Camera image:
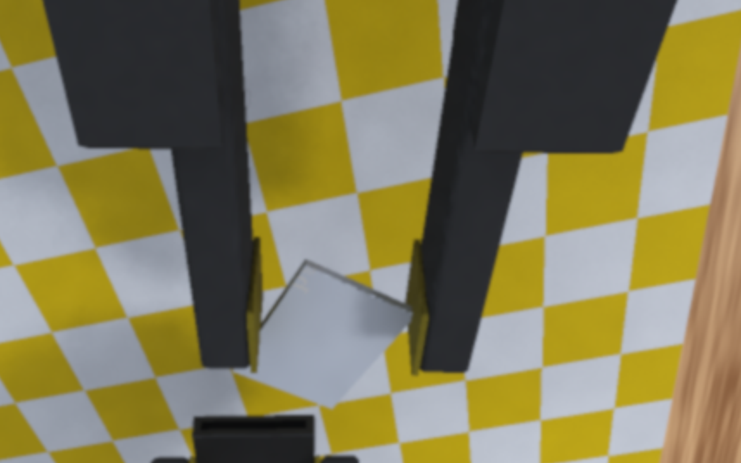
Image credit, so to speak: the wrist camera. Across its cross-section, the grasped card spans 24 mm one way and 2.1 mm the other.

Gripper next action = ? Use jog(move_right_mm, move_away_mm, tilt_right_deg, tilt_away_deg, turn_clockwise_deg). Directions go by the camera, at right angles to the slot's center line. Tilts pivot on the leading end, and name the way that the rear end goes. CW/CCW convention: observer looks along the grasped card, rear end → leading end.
jog(-6.8, 1.9, -28, 3, -3)
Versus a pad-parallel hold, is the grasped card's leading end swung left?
yes
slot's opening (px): (253, 424)
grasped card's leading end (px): (283, 387)
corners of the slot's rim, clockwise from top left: (201, 421), (306, 419), (306, 428), (200, 429)
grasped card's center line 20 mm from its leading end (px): (330, 328)
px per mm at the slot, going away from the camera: 3.3
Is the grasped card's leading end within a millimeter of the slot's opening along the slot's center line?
no
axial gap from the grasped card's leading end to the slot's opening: 15 mm
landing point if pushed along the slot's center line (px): (283, 430)
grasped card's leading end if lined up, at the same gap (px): (251, 381)
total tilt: 27.7°
